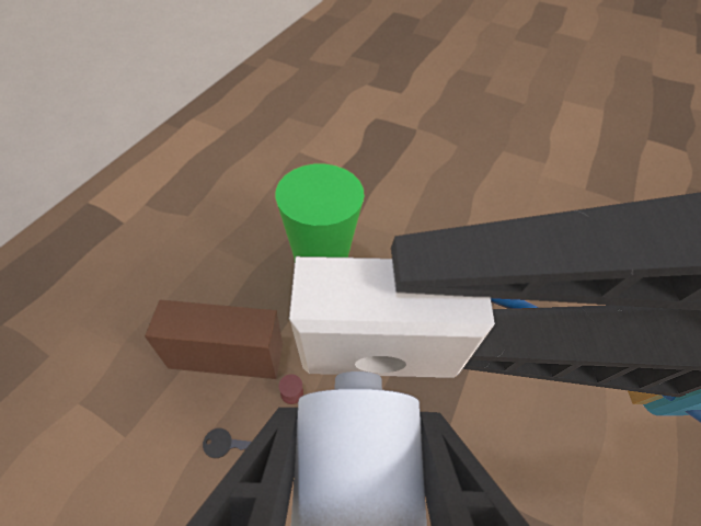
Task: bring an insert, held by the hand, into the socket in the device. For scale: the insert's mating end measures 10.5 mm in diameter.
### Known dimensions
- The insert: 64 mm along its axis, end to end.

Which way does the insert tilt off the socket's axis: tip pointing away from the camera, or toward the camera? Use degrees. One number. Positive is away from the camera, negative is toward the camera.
-3

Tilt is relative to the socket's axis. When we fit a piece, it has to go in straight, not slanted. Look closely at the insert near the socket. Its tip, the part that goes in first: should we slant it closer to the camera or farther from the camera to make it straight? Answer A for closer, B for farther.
B

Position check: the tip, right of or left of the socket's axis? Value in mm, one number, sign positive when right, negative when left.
-5.0

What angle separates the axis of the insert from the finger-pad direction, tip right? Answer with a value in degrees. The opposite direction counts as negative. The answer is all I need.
-1

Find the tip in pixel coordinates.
[358, 377]

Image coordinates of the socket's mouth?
[380, 364]

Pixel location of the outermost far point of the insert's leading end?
[358, 382]

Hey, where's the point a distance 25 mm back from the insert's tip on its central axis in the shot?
[358, 504]

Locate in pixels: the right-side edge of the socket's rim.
[406, 365]

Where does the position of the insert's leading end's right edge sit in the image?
[380, 377]

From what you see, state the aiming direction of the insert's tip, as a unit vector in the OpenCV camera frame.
[0.02, -0.88, 0.47]

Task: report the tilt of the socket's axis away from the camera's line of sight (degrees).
71°

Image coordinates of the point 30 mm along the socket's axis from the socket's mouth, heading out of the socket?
[383, 517]

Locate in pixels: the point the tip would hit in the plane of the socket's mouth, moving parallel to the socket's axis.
[358, 364]

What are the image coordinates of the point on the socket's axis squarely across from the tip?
[380, 377]
